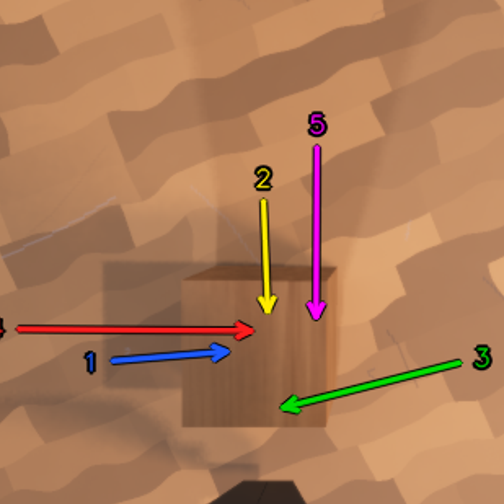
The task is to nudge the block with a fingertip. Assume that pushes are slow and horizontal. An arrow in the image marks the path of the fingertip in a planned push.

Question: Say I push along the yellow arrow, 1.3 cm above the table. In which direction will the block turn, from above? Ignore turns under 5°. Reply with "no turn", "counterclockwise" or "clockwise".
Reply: no turn
